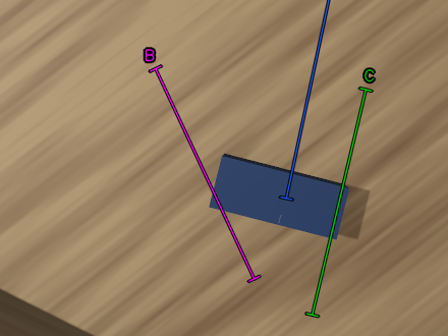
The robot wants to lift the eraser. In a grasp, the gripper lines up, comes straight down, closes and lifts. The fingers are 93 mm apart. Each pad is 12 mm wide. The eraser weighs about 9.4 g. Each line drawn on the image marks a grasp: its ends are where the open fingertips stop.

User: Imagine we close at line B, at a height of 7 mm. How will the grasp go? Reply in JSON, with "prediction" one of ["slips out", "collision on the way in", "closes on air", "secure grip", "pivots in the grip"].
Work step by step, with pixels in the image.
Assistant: Open fingertips: (155, 68) and (254, 278)
Way in: clear.
The fingers overlap it by 5 mm from their tips.
They meet a corner or a slope.
That's too steep for friction to hold.
Answer: {"prediction": "slips out"}
